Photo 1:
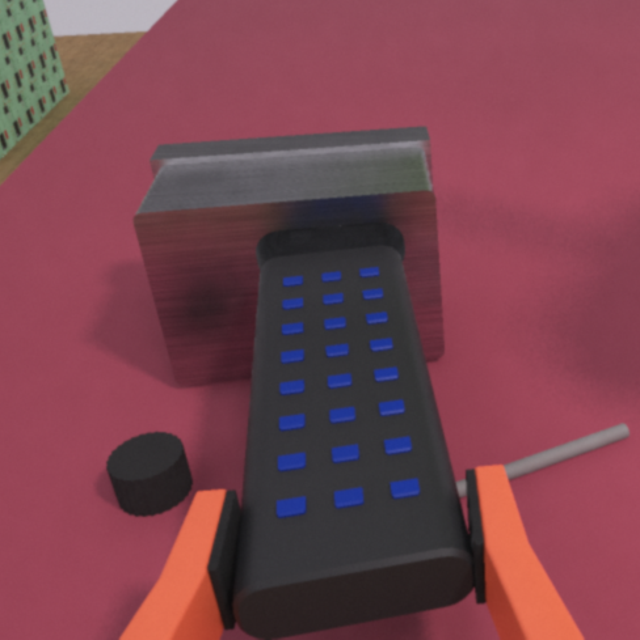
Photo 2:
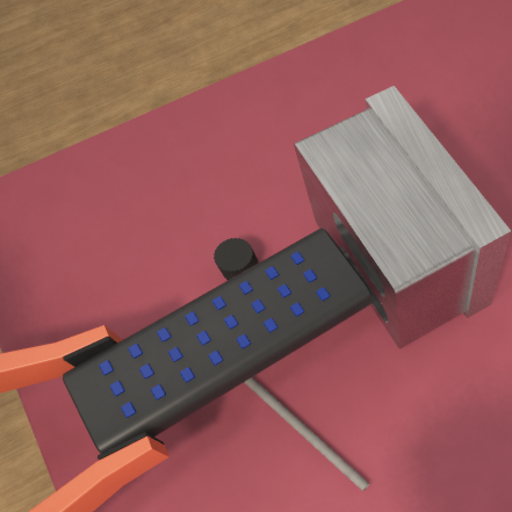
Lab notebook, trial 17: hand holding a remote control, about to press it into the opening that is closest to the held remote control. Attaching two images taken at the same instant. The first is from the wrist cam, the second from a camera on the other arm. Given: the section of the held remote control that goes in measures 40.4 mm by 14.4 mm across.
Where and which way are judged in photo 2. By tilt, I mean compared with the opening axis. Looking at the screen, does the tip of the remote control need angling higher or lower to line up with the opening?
Lower
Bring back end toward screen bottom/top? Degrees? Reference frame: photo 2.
Toward screen top, 3°
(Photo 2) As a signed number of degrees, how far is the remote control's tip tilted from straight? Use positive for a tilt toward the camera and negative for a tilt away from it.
-2°
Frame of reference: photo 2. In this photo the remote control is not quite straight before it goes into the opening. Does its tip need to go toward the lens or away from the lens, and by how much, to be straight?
Toward the lens, 2°
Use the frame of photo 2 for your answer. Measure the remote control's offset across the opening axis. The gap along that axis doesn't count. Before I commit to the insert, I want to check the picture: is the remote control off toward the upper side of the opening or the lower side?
It's off toward the lower side in the picture.
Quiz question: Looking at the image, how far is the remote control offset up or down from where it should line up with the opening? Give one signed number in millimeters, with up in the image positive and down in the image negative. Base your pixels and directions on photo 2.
-2 mm
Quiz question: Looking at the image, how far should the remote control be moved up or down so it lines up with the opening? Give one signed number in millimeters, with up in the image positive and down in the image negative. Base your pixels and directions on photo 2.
+2 mm
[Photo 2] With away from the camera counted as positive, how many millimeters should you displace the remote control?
-3 mm
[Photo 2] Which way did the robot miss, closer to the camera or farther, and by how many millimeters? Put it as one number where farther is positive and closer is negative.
+3 mm
